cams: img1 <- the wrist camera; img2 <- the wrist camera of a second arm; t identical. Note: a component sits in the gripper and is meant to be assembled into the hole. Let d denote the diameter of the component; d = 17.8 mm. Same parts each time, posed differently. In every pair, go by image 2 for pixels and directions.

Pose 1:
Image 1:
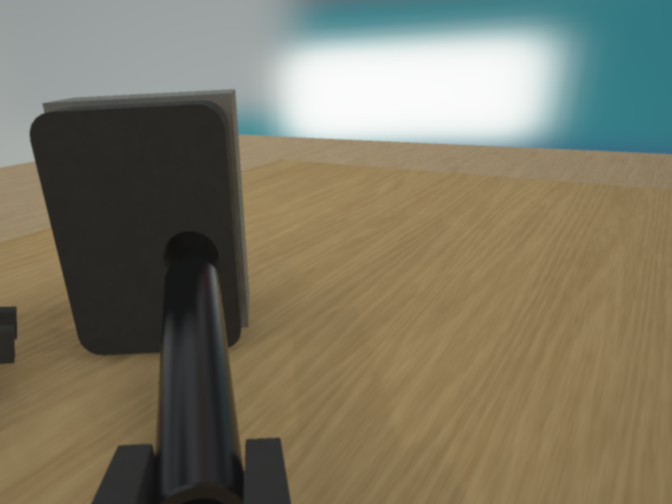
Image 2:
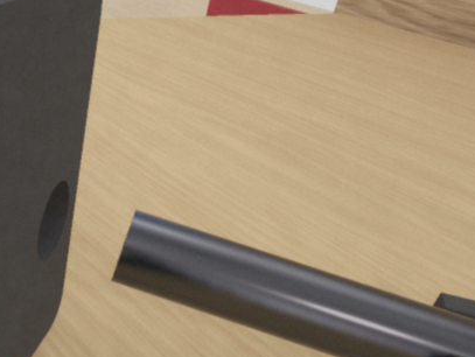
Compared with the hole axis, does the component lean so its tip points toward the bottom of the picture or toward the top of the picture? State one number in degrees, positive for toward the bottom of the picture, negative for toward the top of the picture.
-3

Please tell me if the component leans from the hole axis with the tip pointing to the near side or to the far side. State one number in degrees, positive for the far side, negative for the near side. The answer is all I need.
-10

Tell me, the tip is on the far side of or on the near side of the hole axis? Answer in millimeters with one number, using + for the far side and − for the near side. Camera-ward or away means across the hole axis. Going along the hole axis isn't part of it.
3.0

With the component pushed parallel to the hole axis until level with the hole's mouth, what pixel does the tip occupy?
(56, 226)

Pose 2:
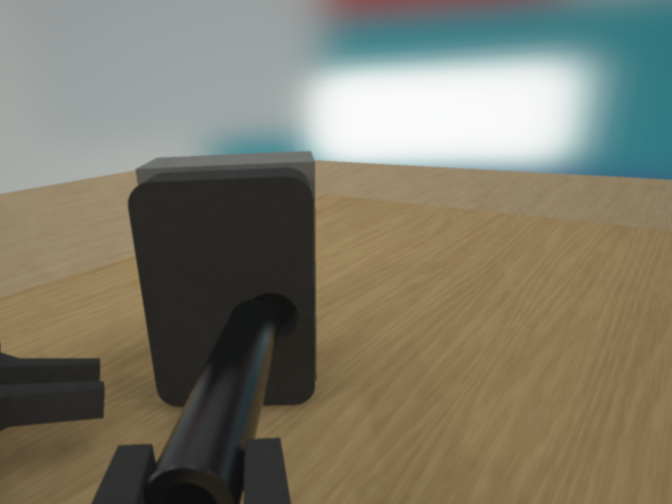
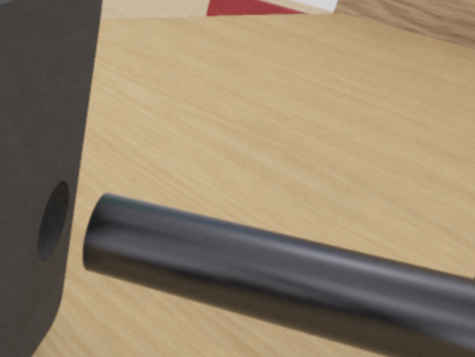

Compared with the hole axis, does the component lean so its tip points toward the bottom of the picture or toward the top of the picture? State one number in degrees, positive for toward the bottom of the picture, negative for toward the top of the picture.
1

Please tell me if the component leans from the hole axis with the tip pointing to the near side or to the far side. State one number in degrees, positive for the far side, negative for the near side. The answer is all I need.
5

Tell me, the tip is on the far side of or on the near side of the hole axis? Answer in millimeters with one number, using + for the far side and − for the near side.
-6.5

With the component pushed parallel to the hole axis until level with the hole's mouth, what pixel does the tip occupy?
(46, 217)

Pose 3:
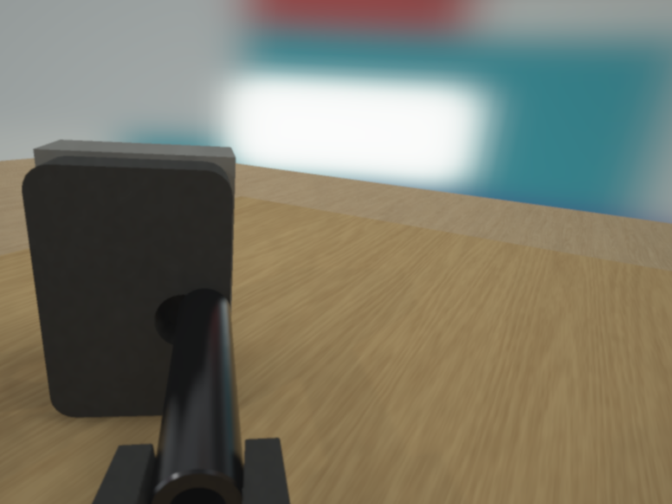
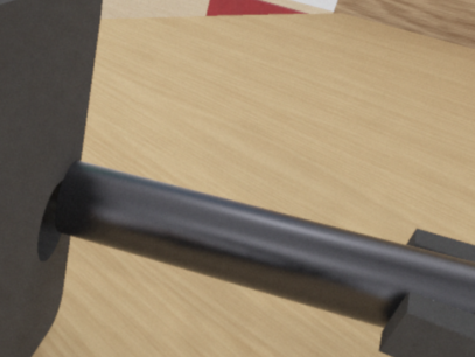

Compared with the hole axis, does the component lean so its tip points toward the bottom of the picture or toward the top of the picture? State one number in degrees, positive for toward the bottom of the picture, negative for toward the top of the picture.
0

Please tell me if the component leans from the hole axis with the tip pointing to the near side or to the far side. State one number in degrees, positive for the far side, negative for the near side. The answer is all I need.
1

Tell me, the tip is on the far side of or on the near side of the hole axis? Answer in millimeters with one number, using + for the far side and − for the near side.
4.6

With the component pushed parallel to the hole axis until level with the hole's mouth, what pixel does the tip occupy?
(66, 196)
